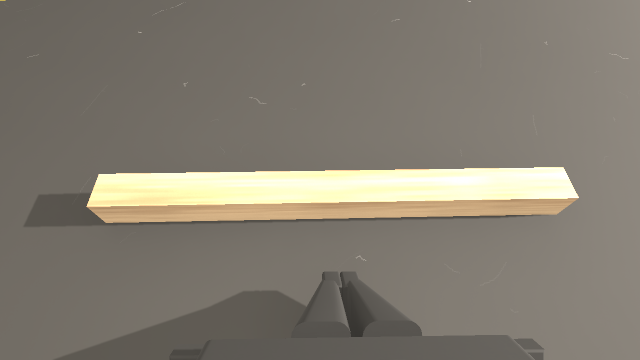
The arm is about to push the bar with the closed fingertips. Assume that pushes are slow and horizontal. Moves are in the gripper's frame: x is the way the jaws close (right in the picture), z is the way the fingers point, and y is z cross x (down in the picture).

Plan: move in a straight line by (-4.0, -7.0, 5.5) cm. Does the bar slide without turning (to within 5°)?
No
